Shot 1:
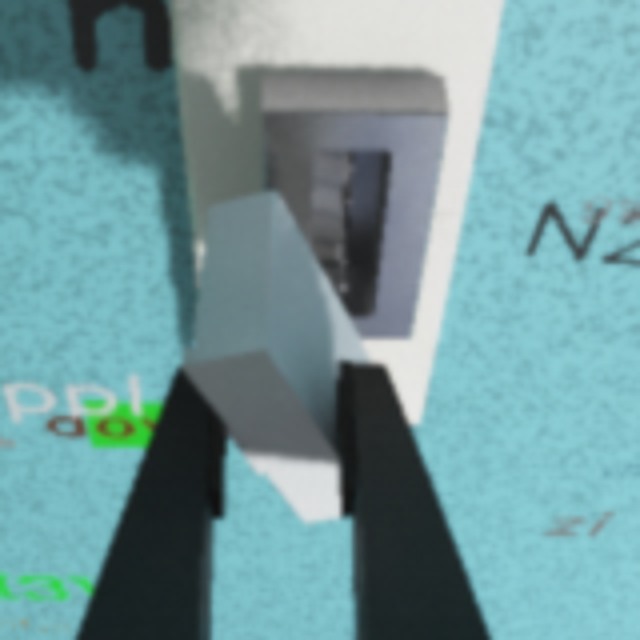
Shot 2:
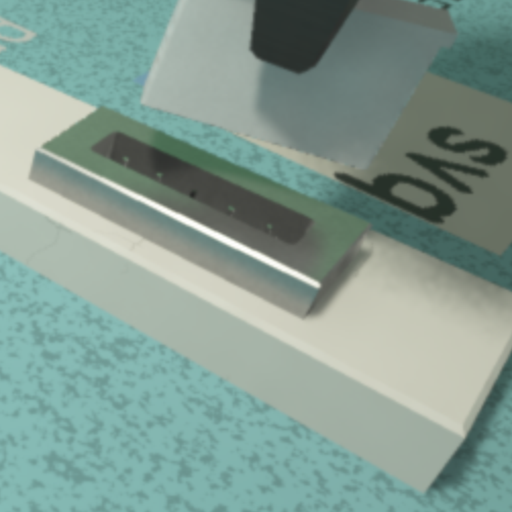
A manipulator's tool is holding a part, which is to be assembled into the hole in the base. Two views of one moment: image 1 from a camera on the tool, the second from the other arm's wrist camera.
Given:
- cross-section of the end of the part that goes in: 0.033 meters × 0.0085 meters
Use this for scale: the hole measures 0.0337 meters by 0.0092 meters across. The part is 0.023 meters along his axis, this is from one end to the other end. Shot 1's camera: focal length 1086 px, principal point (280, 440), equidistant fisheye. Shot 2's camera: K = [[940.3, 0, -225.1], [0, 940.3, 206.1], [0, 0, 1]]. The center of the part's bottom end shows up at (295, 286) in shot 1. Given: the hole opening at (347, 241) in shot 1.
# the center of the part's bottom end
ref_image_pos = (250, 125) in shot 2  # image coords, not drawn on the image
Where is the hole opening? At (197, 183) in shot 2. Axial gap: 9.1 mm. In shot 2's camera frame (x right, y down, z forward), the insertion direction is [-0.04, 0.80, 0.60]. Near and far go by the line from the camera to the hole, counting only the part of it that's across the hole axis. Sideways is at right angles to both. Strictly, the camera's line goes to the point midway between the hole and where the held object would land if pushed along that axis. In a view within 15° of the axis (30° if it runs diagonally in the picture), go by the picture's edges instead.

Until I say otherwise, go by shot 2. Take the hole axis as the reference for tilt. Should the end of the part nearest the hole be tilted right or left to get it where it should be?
right

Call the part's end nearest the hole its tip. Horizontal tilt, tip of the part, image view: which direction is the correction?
Right

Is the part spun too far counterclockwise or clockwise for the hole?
Counterclockwise

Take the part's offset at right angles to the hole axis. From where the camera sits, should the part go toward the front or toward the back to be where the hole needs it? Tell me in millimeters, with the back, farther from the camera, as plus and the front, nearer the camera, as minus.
-5.9 mm

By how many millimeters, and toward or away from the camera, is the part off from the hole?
5.9 mm away from the camera.

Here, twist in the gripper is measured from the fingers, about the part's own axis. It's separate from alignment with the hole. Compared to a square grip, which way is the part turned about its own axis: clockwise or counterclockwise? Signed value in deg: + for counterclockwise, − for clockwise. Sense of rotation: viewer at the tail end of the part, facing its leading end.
22

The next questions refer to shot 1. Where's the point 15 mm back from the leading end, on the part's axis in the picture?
(290, 388)

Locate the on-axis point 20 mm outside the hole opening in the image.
(353, 373)

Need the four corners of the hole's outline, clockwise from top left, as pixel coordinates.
(314, 149), (393, 149), (374, 317), (309, 317)

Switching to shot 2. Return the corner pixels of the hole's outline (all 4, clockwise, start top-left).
(87, 149), (115, 129), (317, 220), (293, 246)

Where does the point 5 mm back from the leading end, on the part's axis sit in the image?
(264, 97)

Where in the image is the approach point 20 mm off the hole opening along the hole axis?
(240, 70)

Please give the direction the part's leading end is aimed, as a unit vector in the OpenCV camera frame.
[-0.11, 0.79, 0.60]

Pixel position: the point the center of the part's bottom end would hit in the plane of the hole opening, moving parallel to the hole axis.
(230, 173)

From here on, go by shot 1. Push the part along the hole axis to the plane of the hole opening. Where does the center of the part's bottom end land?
(294, 229)

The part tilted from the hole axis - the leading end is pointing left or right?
Right

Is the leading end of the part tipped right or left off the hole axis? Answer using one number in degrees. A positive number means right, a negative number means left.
3

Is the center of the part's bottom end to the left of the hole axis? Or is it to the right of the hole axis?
Left
